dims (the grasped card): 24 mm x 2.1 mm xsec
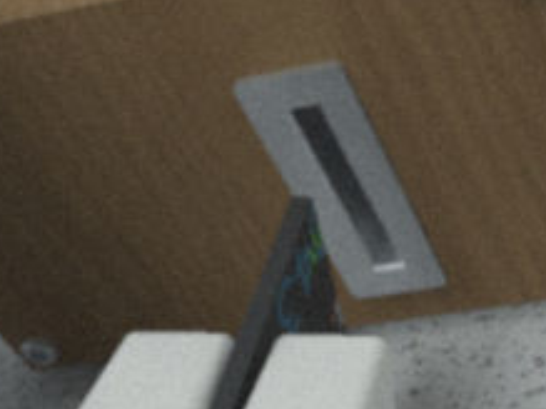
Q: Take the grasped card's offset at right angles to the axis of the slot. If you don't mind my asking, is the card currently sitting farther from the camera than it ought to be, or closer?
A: closer
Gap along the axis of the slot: 15 mm
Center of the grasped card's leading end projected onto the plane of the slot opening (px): [346, 179]
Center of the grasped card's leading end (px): [323, 274]
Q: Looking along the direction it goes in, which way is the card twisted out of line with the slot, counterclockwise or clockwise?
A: It's twisted 14.0° clockwise out of line.
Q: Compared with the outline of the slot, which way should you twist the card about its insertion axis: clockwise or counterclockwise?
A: Twist it counterclockwise.
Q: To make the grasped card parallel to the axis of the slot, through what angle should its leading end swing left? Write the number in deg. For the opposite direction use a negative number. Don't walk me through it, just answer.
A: 4.6
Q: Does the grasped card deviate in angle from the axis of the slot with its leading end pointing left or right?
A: Right
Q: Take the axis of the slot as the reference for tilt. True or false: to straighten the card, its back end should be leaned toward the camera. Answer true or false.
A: true
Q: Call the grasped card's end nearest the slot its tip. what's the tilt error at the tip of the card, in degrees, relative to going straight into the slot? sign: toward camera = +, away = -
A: +2.6°
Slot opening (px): [348, 194]
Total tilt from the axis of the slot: 5.3°
